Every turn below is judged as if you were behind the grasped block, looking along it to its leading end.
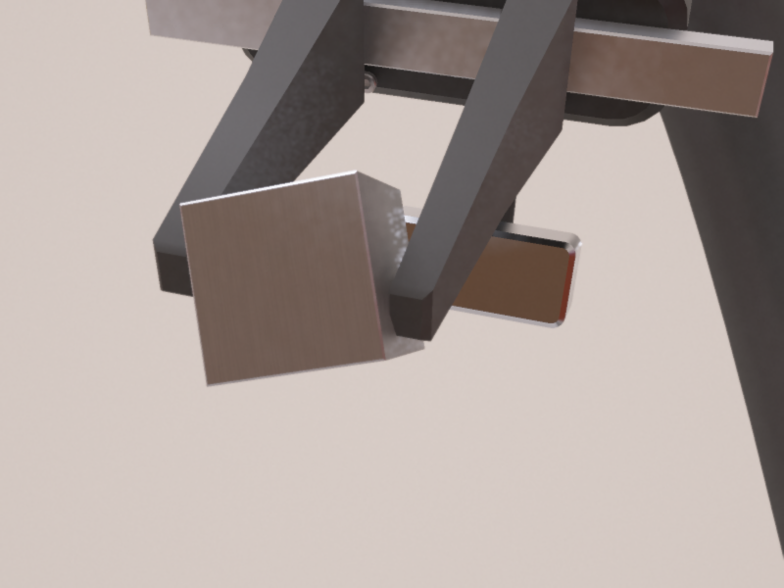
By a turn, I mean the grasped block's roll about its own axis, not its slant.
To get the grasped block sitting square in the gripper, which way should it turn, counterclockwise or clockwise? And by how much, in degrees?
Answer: 19 degrees counterclockwise
